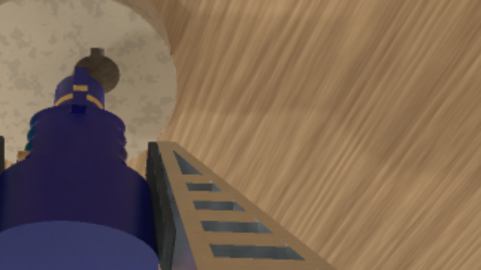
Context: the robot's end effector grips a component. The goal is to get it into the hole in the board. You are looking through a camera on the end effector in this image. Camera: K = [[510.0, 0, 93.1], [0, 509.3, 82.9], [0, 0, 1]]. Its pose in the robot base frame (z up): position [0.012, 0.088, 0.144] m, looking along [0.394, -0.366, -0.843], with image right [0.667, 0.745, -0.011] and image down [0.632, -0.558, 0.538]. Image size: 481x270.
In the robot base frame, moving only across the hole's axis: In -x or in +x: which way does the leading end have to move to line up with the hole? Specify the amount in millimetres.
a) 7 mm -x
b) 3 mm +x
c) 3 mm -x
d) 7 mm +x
b

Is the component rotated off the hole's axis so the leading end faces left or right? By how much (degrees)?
0 degrees

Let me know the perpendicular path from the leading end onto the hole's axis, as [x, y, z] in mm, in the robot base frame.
[2.9, 3.3, 0.0]

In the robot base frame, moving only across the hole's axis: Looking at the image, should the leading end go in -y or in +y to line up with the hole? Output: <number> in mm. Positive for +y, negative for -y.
+3

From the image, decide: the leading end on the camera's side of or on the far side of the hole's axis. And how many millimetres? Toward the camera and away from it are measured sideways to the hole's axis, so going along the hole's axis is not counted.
0 mm

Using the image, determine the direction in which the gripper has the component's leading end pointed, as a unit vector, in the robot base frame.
[0.00, 0.00, -1.00]

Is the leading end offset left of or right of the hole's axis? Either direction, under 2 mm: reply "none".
left

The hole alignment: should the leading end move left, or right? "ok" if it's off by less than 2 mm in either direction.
right

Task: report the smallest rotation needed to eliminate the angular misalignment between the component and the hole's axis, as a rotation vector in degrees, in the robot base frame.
[0, 0, 0]
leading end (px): (79, 93)
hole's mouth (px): (96, 75)
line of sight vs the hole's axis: 32 degrees
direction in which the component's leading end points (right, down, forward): [0.01, -0.54, 0.84]

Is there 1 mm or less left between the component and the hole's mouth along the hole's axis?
no
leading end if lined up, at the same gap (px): (95, 93)
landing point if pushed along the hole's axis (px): (80, 75)
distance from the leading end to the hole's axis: 4 mm
